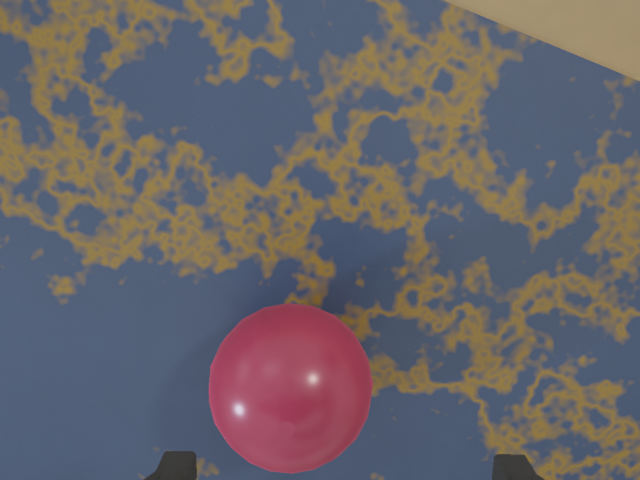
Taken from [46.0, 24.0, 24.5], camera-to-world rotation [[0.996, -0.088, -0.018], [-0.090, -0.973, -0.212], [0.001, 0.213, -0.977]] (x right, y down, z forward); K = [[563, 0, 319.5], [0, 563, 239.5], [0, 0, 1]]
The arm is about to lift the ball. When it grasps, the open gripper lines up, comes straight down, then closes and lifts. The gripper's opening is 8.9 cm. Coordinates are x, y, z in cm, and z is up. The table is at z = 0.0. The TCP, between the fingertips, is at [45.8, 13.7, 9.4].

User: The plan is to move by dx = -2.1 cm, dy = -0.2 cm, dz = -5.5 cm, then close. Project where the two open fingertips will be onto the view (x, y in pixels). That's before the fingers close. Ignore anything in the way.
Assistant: [174, 389] and [398, 391]

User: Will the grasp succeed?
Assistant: Yes

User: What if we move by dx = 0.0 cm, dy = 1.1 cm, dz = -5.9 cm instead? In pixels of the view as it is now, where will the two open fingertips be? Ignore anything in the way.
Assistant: [224, 350] and [447, 353]

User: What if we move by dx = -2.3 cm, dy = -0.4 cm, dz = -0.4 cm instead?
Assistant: [128, 475] and [415, 478]
